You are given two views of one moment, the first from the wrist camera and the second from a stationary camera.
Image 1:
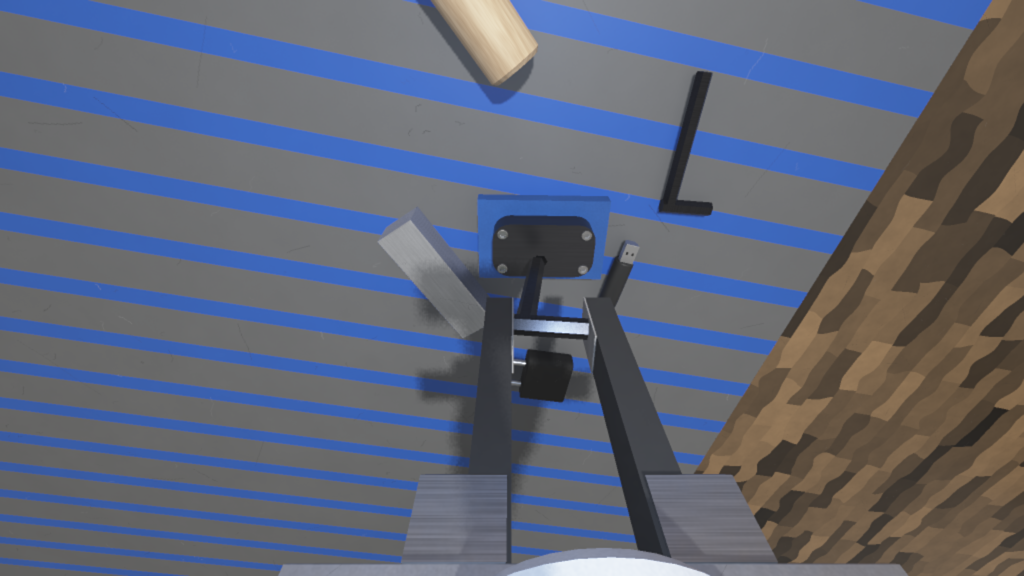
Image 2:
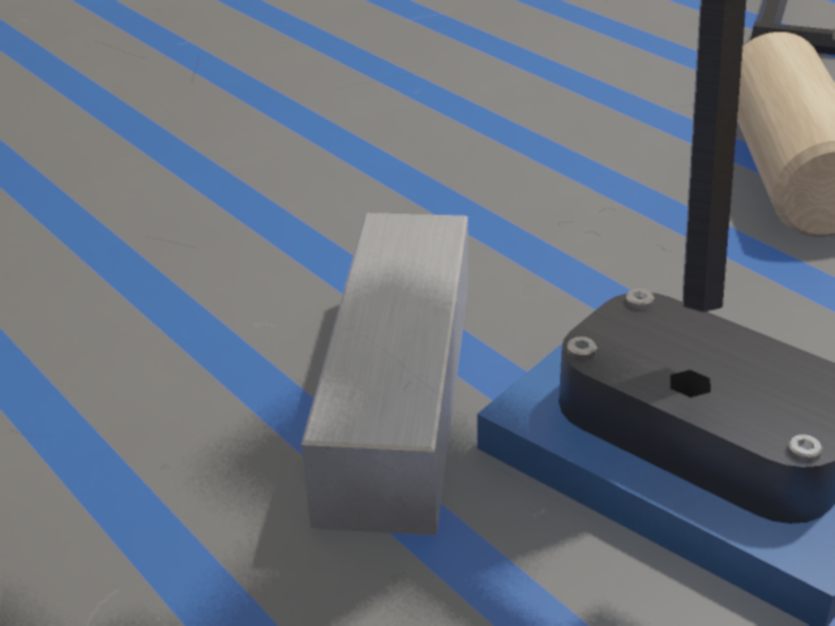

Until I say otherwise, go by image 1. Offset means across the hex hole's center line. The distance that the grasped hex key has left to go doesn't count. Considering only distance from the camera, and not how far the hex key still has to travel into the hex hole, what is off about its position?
It is too close to the camera

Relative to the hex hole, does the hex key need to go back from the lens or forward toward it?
Back from the lens, 6.3 mm.

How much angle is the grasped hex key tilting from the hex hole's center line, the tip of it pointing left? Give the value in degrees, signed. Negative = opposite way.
-6

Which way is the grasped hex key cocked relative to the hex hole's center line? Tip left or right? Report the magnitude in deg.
right, 6°

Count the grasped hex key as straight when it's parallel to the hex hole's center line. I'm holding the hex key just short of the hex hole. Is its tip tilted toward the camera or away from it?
Away from the camera.

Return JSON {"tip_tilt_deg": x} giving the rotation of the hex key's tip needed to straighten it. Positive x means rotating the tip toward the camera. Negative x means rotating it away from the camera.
{"tip_tilt_deg": 8}

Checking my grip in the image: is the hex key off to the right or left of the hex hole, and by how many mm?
Left, 1.7 mm

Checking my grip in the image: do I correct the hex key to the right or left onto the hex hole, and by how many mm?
Right, 1.7 mm

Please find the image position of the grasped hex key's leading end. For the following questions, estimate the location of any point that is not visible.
(537, 263)

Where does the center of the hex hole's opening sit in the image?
(539, 261)

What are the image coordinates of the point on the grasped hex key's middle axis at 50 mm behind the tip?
(528, 303)

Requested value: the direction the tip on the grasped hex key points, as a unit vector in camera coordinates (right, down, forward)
[0.12, -0.40, 0.91]

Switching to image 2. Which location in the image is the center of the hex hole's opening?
(690, 383)

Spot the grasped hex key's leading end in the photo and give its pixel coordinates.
(702, 304)

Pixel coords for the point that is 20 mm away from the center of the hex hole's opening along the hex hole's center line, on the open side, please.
(702, 295)

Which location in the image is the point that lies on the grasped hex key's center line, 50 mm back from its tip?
(720, 30)

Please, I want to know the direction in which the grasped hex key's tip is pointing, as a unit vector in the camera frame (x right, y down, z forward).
[0.04, 0.90, 0.43]

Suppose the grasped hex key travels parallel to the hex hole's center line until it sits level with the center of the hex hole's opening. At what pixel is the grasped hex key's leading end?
(694, 362)

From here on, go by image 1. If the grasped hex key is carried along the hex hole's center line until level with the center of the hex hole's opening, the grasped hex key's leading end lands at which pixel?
(535, 252)
